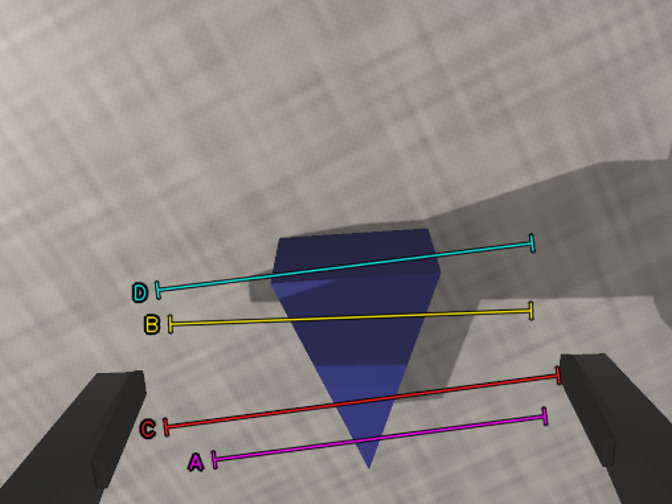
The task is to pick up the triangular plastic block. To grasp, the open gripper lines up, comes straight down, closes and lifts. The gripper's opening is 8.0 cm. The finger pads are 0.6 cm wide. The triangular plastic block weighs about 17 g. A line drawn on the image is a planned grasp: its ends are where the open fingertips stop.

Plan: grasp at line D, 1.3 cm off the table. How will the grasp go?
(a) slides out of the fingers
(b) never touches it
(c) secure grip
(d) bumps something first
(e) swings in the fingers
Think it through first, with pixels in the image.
Open fingertips: (157, 290) and (532, 243)
Way in: clear.
The fingers overlap it by 1.2 cm from their tips.
Width at the pads: 3.3 cm
Once gripped, the pads press on it about 10° from head-on.
Weight: about 17 g
Center of mass: (359, 318), 1.4 cm horizontally from the middle of where it's gripped
The pads can hold that.
Answer: c
